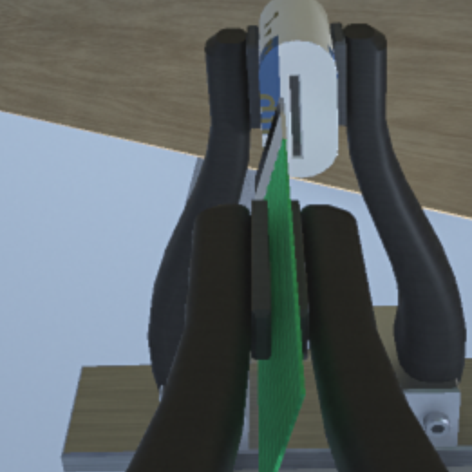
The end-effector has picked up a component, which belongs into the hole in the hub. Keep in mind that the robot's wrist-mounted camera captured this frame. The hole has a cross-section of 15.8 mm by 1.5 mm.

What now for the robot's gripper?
Turn the component 17.3° counterclockwise, as seen from its back end. Shift the component 4 mm right and 2 mm to the far side. Then push it straight in.
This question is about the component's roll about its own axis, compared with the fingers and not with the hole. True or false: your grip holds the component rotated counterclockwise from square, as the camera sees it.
False
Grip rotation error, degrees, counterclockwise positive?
-14.2°
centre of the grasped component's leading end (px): (269, 138)
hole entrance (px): (295, 117)
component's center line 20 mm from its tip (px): (273, 236)
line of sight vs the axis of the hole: 36.4°
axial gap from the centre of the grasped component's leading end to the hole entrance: 7 mm
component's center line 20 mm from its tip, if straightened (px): (270, 240)
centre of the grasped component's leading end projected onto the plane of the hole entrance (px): (268, 109)
